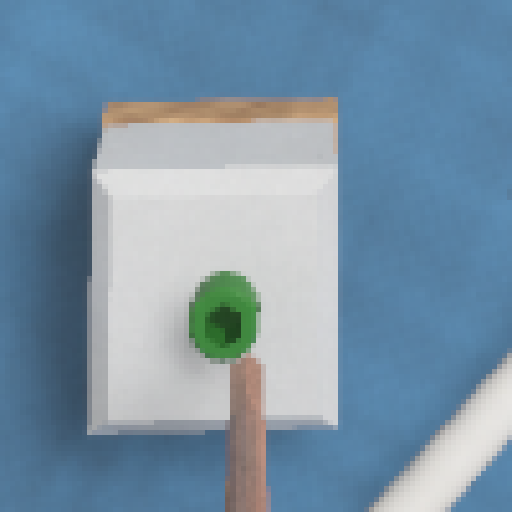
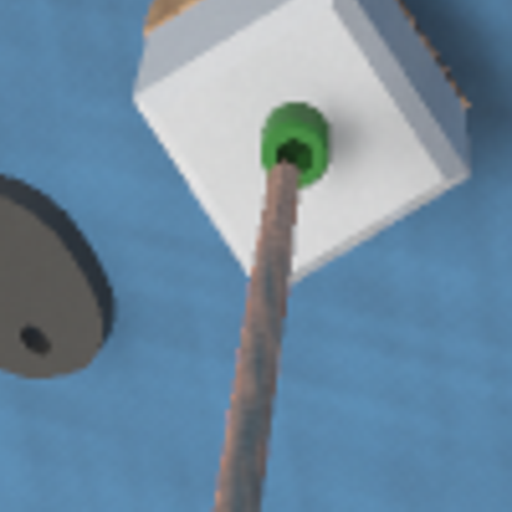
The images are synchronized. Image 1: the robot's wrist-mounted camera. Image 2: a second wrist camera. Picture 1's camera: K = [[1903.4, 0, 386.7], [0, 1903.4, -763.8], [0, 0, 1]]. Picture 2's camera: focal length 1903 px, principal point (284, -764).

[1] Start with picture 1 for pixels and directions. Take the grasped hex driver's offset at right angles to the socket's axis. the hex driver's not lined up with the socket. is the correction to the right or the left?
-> to the left
